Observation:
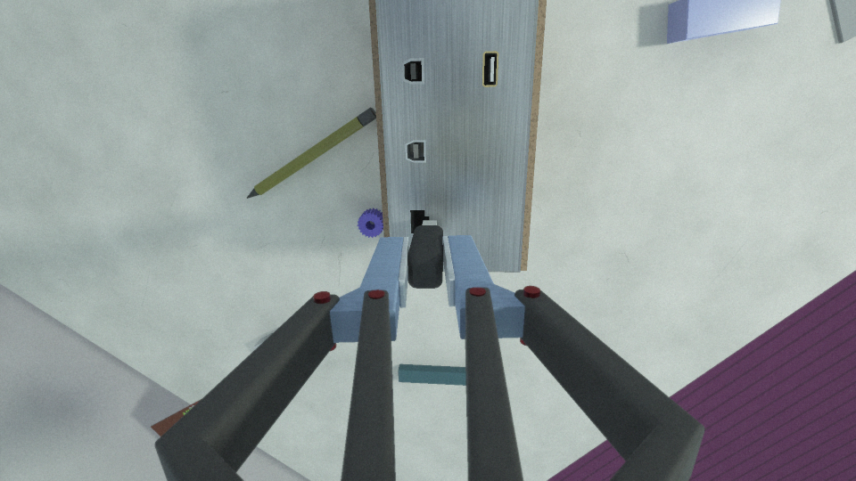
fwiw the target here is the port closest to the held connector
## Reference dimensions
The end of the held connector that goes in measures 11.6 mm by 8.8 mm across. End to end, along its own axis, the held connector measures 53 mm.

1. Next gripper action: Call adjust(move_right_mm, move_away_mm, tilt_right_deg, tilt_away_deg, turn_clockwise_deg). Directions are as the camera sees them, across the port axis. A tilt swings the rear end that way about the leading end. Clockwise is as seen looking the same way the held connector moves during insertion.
adjust(-7.1, -1.7, -1, 3, 0)
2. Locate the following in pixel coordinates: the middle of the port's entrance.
(417, 221)
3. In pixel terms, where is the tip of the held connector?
(430, 231)
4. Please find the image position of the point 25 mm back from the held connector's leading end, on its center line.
(427, 249)
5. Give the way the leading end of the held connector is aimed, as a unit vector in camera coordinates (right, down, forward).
[0.05, -0.32, 0.95]
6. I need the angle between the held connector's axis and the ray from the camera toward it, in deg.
17.4°
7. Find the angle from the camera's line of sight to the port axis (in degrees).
19.1°
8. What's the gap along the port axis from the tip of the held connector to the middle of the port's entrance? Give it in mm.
4.6 mm
